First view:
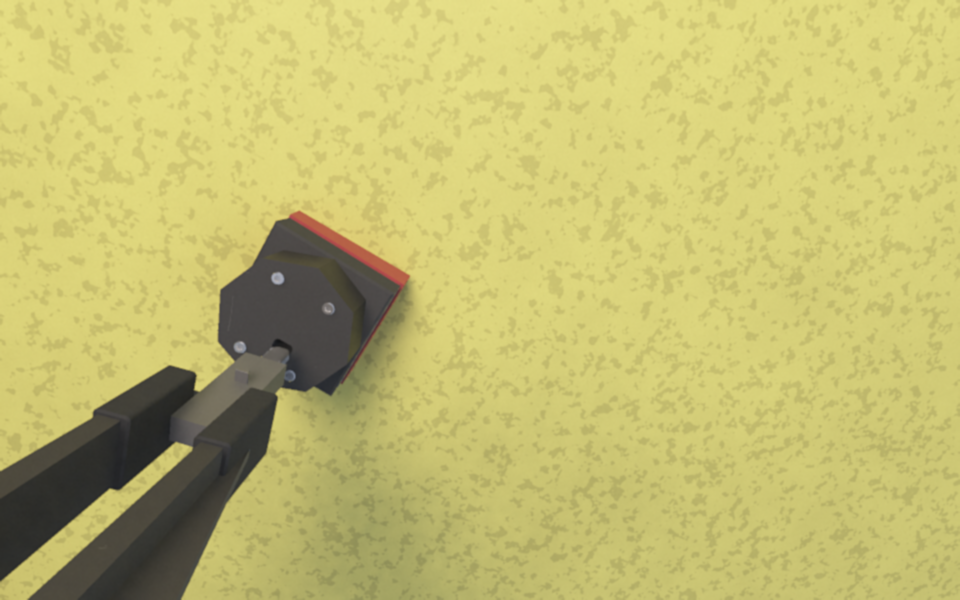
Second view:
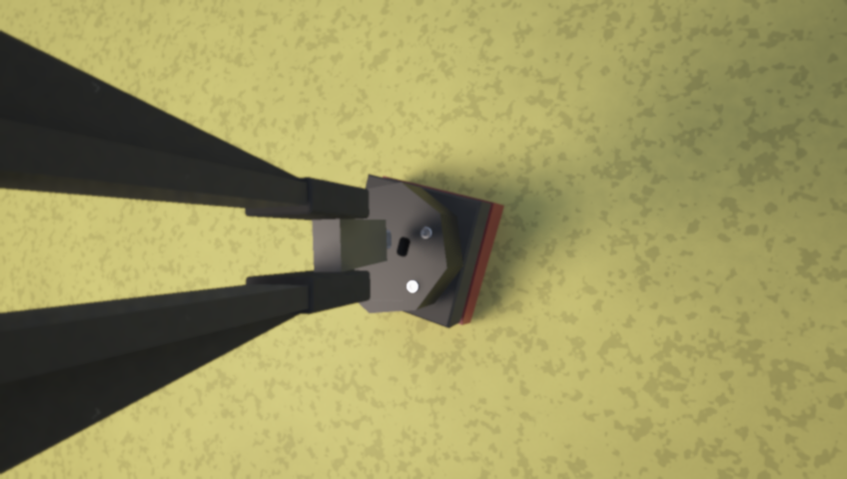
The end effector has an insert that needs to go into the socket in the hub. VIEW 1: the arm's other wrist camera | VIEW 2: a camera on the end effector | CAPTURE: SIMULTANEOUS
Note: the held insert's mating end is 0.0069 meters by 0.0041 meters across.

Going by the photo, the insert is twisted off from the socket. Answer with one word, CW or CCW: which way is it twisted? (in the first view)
CCW

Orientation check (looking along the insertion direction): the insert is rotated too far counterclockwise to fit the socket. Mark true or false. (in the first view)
True

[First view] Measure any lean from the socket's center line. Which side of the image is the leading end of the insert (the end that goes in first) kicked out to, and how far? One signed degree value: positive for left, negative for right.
-4°

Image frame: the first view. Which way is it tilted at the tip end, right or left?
right

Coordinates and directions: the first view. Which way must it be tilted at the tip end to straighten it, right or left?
left

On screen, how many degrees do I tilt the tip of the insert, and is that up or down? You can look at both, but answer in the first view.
7°, down

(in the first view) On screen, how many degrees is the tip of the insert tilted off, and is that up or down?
7°, up

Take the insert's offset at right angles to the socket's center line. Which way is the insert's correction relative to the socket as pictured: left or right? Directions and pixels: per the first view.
Left

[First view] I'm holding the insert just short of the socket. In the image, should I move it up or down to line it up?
down

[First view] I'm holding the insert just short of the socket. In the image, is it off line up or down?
up

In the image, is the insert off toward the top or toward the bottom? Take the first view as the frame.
Top
